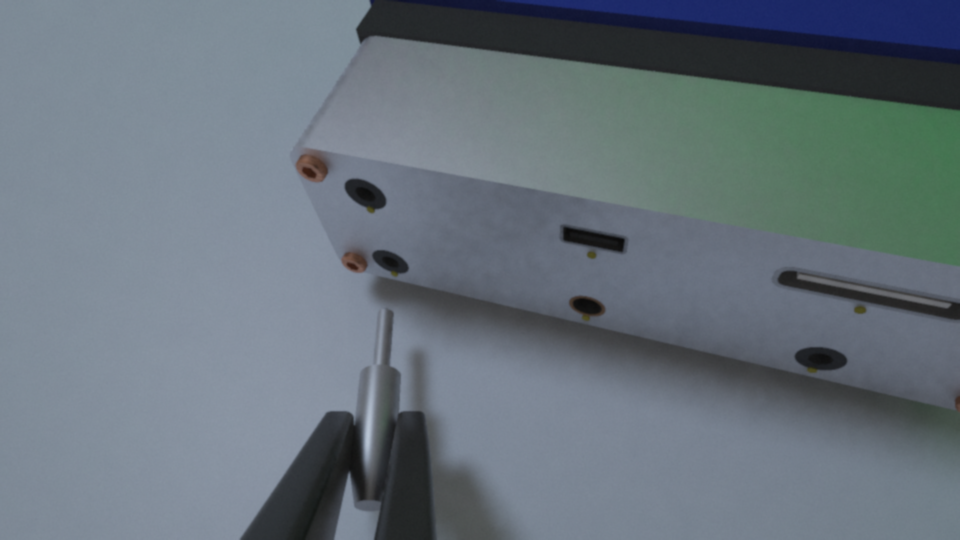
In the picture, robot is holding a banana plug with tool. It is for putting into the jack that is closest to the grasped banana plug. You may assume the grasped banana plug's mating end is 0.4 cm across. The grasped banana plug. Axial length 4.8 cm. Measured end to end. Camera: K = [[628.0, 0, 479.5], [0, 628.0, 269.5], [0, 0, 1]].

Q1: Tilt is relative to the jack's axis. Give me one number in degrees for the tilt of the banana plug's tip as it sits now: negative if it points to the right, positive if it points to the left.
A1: +16°

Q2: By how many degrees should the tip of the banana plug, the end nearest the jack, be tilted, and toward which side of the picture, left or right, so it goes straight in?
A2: 16° to the right

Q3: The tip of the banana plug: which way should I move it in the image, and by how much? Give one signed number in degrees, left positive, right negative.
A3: -16°

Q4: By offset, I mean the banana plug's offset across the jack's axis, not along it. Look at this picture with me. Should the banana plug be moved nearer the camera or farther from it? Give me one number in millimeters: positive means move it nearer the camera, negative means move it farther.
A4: +1.4 mm

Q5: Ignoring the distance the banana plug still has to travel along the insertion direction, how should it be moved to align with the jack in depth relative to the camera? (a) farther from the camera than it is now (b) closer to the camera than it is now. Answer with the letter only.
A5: b

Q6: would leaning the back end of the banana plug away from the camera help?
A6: yes

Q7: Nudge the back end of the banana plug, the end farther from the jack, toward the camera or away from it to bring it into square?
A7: Away from it

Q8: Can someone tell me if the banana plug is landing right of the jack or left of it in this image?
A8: It's landing right of it.

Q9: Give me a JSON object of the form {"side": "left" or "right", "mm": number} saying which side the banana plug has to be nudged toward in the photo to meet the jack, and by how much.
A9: {"side": "left", "mm": 4.2}
